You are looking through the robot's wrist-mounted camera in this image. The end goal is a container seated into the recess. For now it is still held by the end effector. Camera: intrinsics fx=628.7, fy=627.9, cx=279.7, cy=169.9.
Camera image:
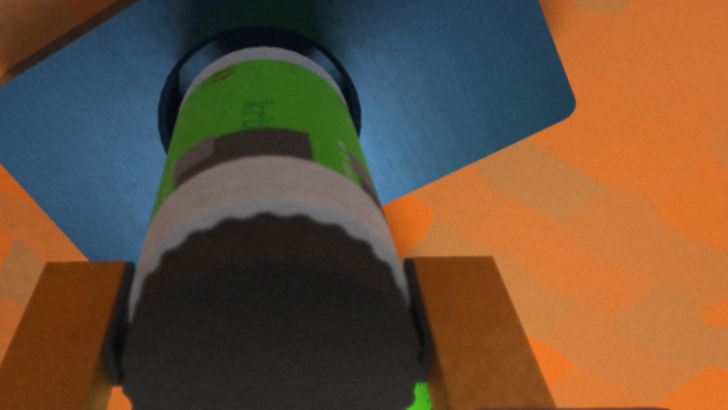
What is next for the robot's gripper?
It's lined up and straight, so guide it straight in.
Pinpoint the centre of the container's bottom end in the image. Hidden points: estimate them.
[264, 126]
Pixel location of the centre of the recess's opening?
[259, 125]
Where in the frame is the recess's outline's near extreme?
[263, 33]
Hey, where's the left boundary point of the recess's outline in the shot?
[164, 120]
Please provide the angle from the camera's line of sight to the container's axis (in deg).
24
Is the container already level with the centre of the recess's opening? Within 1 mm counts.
Yes
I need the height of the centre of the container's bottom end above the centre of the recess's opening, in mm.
0.9
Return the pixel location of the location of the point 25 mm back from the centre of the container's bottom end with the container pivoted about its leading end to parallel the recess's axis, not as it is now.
[262, 171]
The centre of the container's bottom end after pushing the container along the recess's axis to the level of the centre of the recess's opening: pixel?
[264, 125]
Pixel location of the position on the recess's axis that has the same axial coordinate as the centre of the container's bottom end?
[259, 127]
